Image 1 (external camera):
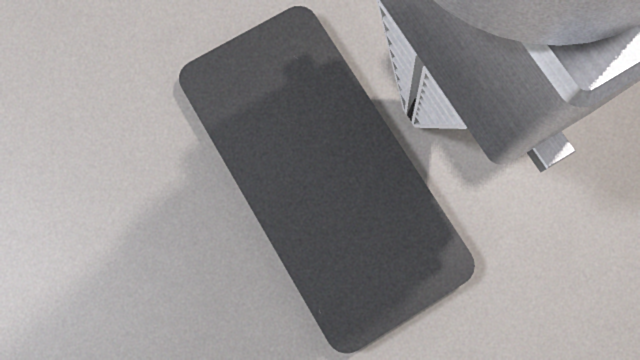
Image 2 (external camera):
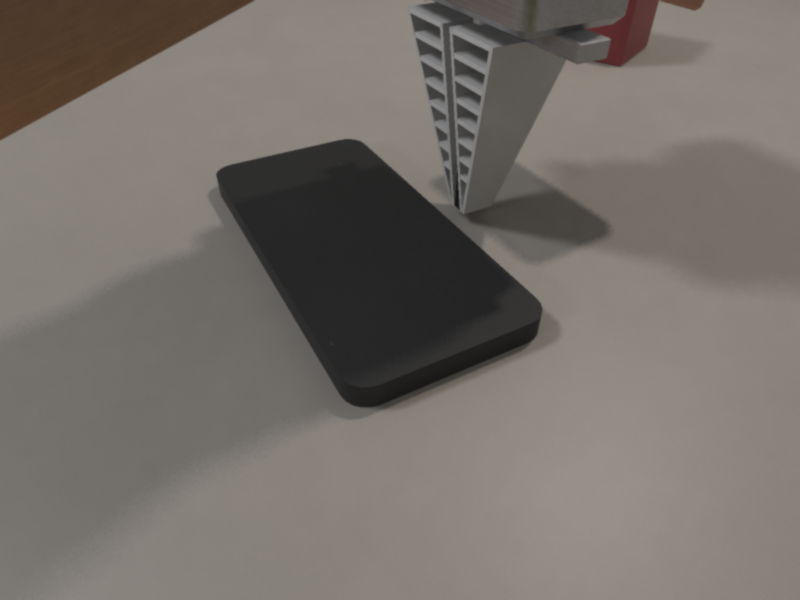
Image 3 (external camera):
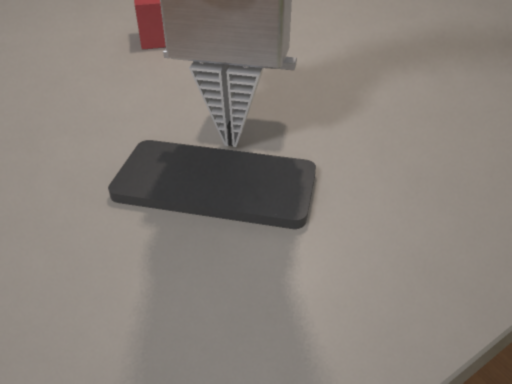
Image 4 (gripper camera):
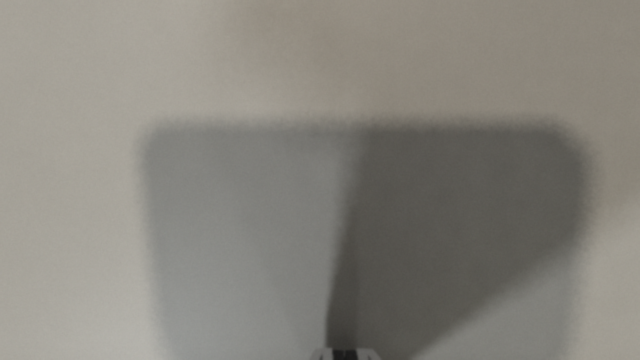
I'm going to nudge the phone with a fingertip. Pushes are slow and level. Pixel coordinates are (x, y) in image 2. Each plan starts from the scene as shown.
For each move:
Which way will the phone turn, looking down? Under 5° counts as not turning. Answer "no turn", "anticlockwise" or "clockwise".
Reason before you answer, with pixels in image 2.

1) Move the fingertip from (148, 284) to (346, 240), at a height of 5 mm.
Center of mass: (354, 239)
The line of the push goes through the center of mass.
That leaves almost no lever to turn it.
Answer: no turn

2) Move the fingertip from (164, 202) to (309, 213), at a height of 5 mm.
Center of mass: (354, 239)
Looking along the push, its line passes 16 mm left of the center of mass.
Pushing on the left turns it clockwise.
Answer: clockwise

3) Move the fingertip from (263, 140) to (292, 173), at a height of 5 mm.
Center of mass: (354, 239)
Looking along the push, its line passes 1 mm right of the center of mass.
That leaves almost no lever to turn it.
Answer: no turn

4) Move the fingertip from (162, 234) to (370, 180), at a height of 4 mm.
Center of mass: (354, 239)
Looking along the push, its line passes 42 mm left of the center of mass.
Pushing on the left turns it clockwise.
Answer: clockwise

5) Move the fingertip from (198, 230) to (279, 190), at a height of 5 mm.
Center of mass: (354, 239)
Looking along the push, its line passes 53 mm left of the center of mass.
Pushing on the left turns it clockwise.
Answer: clockwise
